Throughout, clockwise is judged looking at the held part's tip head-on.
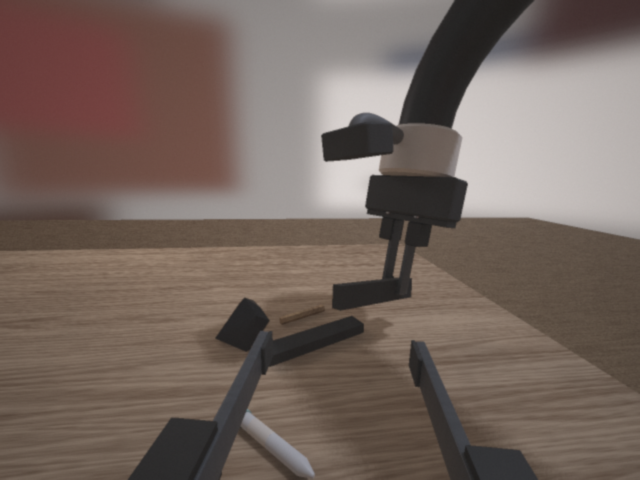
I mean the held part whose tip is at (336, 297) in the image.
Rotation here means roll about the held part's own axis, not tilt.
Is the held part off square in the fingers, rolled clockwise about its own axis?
No
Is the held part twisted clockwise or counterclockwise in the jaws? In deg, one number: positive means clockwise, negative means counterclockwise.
-9
